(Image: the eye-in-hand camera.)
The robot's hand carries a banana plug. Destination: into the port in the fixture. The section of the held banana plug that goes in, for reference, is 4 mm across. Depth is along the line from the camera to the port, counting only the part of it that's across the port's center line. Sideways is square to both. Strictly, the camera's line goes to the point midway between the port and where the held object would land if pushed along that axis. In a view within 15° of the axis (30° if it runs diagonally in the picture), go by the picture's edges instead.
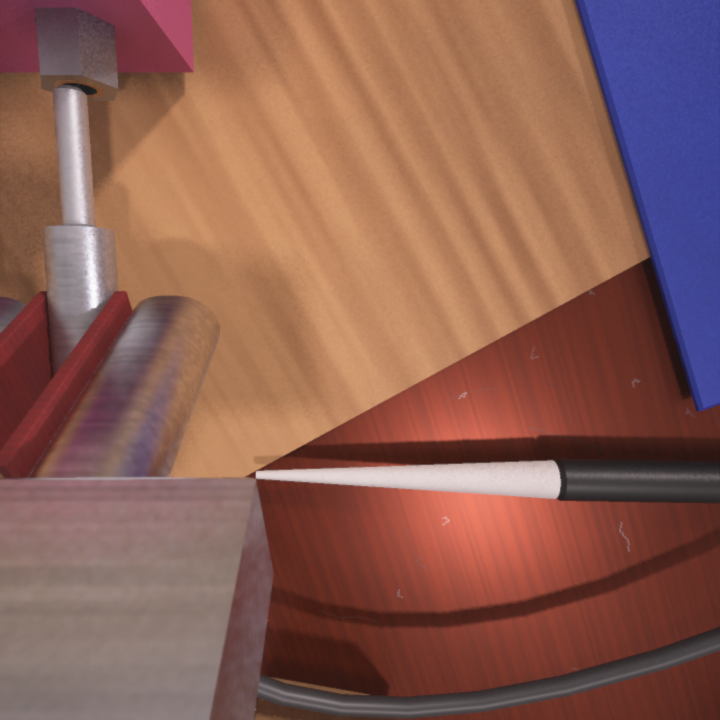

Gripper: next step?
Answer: Move the banana plug 1.2 mm to the right and 3.0 mm away from the viewer. Then push it straight in.

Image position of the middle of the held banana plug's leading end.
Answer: (69, 89)

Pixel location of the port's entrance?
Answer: (79, 88)

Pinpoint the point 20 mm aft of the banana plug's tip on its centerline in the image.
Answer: (80, 244)

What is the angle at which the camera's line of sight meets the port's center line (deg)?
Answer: 72 degrees

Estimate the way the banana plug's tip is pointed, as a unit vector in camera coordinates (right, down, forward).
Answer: [0.00, -0.99, -0.13]

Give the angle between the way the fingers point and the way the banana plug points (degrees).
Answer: 59 degrees

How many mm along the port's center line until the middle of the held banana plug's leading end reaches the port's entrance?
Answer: 1.2 mm

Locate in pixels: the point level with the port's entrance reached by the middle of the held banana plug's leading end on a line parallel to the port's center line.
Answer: (68, 79)
